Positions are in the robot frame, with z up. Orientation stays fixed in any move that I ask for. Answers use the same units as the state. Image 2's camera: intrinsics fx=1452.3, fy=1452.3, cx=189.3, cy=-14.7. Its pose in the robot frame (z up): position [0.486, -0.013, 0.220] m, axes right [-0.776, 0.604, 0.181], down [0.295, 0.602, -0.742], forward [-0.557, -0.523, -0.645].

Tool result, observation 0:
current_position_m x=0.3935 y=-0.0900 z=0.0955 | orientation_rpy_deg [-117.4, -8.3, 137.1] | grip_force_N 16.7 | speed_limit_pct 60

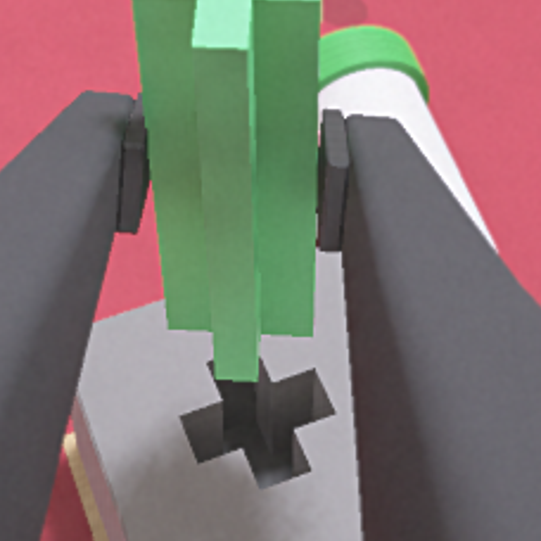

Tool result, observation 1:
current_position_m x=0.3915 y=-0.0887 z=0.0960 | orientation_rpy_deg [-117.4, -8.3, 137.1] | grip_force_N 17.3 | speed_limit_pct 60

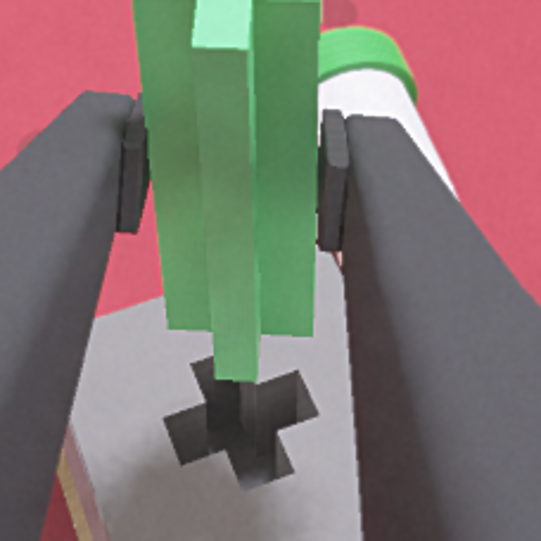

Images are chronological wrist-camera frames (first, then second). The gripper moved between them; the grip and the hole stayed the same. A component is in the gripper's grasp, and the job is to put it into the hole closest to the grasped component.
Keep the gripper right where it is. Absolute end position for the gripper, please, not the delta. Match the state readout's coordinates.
x=0.3915 y=-0.0887 z=0.0960
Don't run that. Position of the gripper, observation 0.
x=0.3935 y=-0.0900 z=0.0955
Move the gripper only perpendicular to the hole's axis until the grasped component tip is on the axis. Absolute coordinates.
x=0.3913 y=-0.0895 z=0.0960
